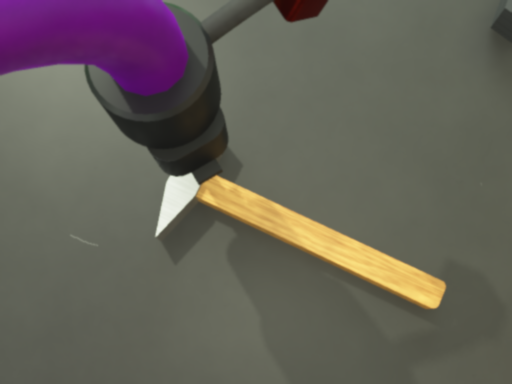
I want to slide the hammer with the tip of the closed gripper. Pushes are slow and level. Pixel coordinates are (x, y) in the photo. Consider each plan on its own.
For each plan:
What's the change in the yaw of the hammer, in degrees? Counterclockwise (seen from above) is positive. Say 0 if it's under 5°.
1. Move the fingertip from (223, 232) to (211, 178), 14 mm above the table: 20
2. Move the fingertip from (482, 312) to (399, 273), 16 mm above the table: 0
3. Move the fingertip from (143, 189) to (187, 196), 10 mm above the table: 21
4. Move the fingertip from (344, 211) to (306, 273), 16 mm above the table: -22
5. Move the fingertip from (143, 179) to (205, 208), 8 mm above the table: 41
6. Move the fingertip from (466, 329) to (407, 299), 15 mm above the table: 0
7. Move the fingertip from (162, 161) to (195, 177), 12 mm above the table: 0
